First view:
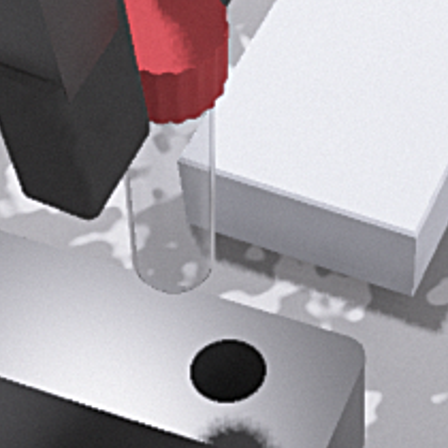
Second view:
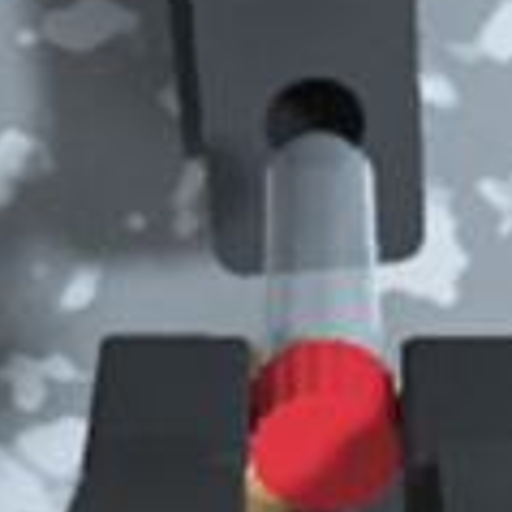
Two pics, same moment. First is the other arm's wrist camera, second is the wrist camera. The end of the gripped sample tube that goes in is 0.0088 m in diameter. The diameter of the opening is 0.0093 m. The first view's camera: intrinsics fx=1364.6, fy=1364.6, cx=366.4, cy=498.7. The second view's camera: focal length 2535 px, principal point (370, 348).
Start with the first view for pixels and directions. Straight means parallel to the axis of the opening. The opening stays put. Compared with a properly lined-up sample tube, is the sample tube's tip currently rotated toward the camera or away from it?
The tip is rotated 7.5° away from the camera.
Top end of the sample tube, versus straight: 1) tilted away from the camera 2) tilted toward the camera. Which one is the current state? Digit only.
2
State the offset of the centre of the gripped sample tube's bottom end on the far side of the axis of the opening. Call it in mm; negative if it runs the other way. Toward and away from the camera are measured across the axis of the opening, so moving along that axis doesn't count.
1
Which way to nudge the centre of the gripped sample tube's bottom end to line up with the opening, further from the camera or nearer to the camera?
Nearer
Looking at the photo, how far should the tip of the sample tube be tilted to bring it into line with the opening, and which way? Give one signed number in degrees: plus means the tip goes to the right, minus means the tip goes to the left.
4.2°
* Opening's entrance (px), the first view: (228, 370)
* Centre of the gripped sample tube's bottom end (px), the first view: (173, 261)
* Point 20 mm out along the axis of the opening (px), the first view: (212, 266)
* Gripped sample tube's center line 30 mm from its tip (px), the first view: (164, 78)
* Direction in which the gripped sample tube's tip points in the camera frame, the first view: [-0.10, 0.37, 0.92]
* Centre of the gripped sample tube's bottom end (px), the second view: (318, 175)
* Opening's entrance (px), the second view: (315, 124)
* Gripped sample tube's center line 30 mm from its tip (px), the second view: (323, 392)
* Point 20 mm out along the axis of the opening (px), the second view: (333, 217)
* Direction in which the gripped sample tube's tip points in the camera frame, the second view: [-0.03, -0.59, 0.81]
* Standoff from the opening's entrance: 20 mm
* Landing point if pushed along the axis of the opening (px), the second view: (301, 83)
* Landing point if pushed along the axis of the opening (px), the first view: (193, 367)
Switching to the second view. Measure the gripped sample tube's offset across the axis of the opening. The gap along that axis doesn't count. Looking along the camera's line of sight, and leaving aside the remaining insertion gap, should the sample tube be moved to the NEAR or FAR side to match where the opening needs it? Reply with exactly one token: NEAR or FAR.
FAR
